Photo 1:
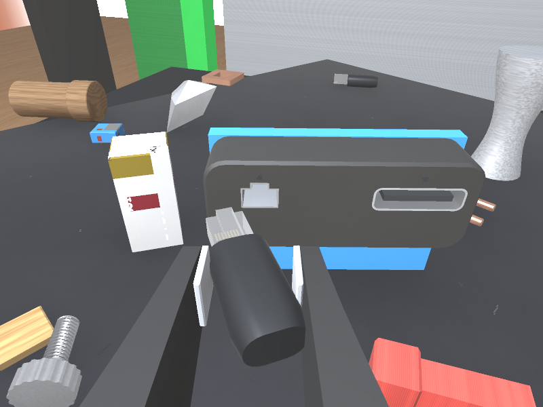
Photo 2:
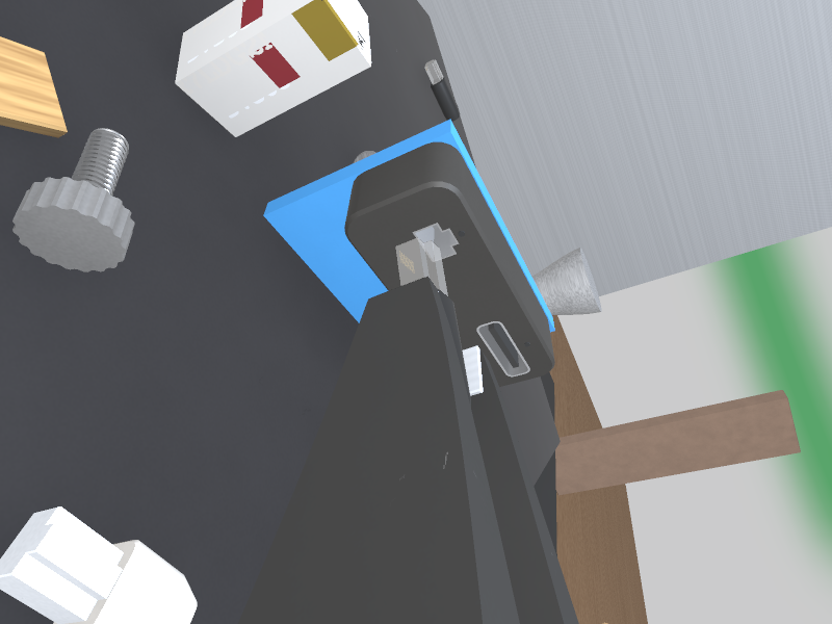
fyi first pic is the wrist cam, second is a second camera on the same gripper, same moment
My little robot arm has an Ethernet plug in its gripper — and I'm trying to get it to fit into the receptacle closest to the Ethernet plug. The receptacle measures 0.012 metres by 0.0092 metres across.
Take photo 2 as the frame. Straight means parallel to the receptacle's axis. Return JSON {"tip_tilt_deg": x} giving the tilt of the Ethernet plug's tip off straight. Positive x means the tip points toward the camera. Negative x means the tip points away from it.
{"tip_tilt_deg": 17}
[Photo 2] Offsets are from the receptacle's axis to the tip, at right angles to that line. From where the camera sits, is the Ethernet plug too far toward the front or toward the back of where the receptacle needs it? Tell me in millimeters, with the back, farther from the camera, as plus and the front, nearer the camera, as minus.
-9 mm
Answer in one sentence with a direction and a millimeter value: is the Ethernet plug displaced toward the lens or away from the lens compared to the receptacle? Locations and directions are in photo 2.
It is displaced 9 mm toward the lens.
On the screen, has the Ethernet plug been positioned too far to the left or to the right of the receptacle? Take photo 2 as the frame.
It has been positioned too far to the left.
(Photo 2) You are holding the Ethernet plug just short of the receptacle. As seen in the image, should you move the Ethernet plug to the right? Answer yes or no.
Yes
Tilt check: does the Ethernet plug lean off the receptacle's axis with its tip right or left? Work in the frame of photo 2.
Left
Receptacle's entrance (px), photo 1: (259, 198)
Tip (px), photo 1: (224, 222)
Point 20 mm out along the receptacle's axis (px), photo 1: (258, 234)
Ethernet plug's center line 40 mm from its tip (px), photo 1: (265, 320)
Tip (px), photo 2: (417, 250)
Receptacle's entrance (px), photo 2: (435, 243)
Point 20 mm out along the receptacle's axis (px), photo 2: (434, 291)
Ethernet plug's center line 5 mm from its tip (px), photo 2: (419, 267)
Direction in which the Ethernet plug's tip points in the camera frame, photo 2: [-0.13, -0.90, 0.43]
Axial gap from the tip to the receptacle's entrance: 14 mm
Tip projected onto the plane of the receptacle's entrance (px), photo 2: (418, 216)
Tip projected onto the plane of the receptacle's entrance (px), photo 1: (229, 197)
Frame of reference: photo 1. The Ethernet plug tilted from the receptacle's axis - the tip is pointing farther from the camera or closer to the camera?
Farther
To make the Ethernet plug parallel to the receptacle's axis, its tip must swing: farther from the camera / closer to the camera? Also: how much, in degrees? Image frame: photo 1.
Closer, 3°
